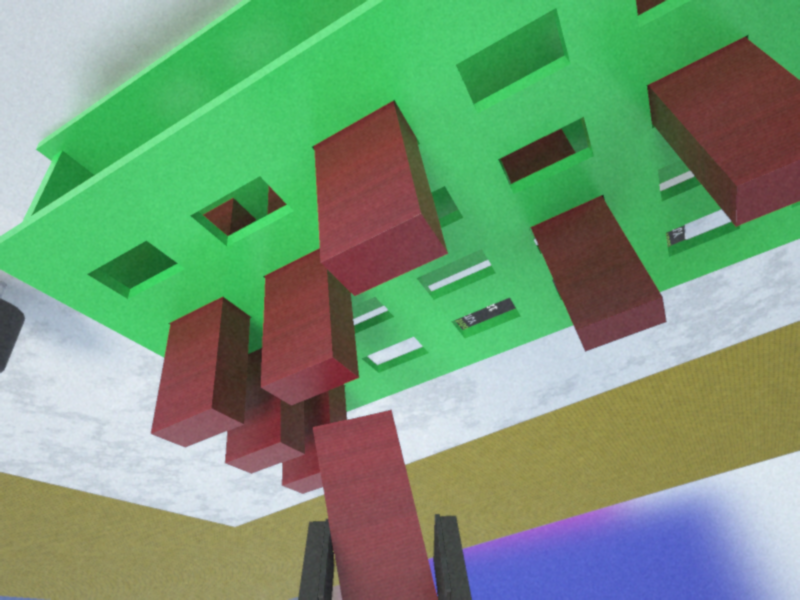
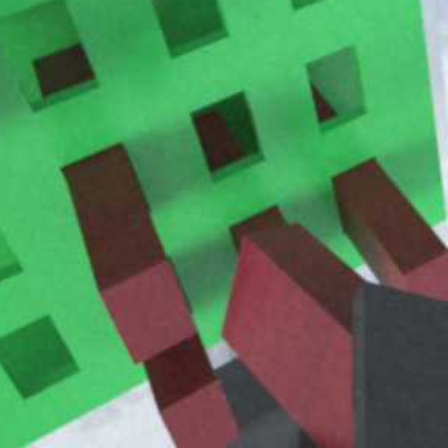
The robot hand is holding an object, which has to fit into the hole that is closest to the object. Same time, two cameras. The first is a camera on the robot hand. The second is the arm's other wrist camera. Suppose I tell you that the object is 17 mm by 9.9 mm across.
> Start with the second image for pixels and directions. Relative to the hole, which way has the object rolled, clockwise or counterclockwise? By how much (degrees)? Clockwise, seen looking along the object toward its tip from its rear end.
29.0° clockwise
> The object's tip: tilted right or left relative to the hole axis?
left
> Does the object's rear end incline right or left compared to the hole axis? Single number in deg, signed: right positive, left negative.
13.3
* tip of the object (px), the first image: (353, 424)
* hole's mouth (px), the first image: (356, 319)
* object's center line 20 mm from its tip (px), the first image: (372, 519)
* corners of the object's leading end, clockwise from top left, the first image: (312, 427), (391, 409), (389, 421), (316, 438)
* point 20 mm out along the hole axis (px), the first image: (363, 384)
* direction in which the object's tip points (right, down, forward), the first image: [-0.24, -0.87, 0.44]
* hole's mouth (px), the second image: (229, 137)
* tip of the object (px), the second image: (259, 277)
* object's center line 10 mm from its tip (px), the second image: (299, 316)
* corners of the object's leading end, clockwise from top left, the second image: (243, 234), (297, 221), (273, 317), (219, 335)
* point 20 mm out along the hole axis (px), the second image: (268, 203)
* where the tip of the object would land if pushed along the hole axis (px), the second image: (194, 153)
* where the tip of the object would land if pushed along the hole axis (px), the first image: (342, 307)
